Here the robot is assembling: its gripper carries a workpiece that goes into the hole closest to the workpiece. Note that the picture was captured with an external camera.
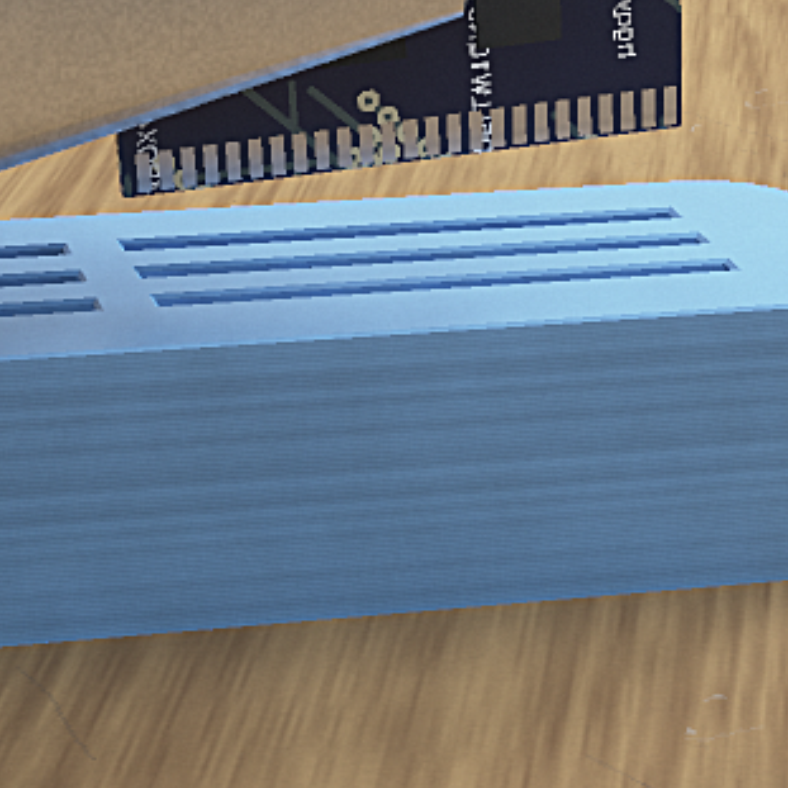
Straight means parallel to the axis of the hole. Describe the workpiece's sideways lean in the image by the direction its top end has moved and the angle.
Left, 3°
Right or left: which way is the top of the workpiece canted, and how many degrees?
Left, 3 degrees
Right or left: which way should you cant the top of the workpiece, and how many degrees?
Right, 3 degrees
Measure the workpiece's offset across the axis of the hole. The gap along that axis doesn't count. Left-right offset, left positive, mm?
2.1 mm
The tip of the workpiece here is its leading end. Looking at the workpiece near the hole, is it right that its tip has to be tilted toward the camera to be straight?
Yes
